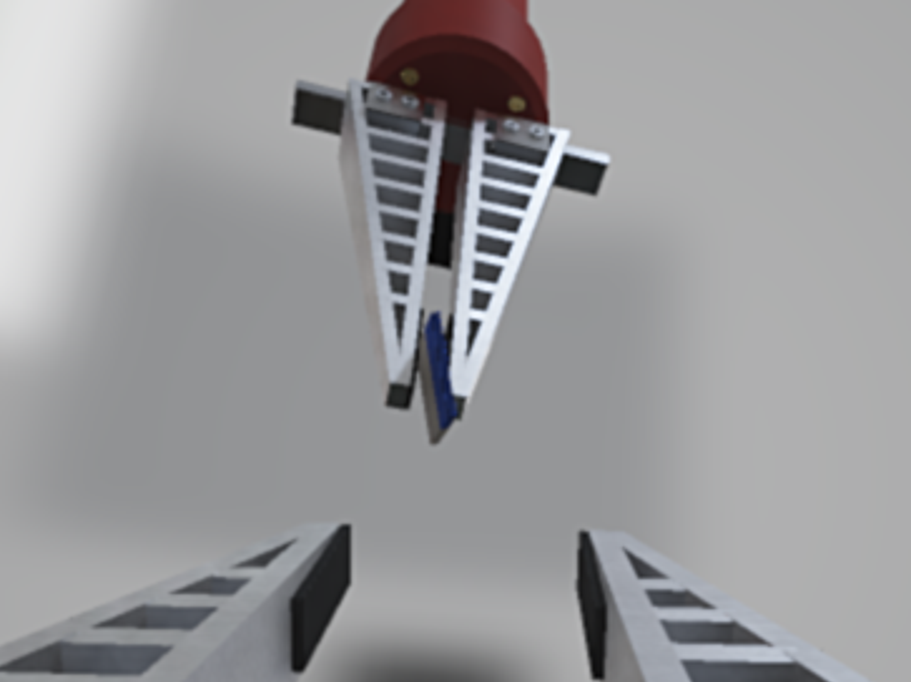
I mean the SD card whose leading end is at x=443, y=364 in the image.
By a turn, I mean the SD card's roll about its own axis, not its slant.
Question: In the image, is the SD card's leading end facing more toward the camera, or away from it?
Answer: toward

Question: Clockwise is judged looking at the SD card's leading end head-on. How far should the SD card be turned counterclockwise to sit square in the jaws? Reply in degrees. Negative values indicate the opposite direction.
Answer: -18

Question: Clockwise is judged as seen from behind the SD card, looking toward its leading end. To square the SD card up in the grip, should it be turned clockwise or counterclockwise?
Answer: counterclockwise
